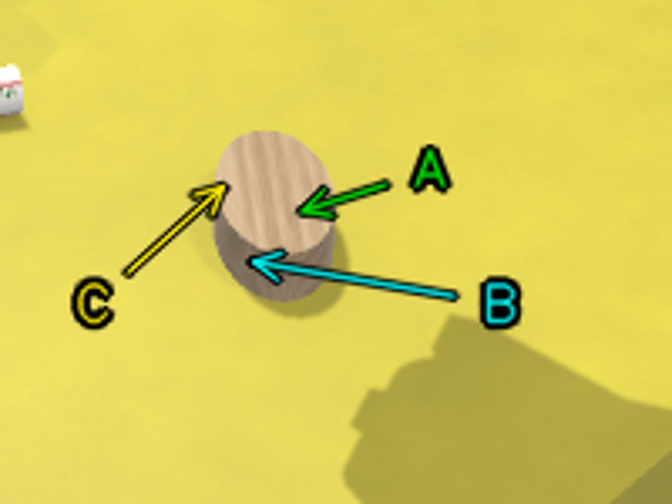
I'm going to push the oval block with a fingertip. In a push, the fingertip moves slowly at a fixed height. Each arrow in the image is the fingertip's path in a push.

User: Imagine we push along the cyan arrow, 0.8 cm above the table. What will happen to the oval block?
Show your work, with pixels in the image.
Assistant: The push goes from (454, 296) to (253, 262).
In the image, it goes mostly left.
The center of mass is at (273, 214).
The push's line passes below the center of mass.
Pushing left, below the center of mass, turns it clockwise.
Answer: It slides, and turns clockwise by about 30° (seen from above).
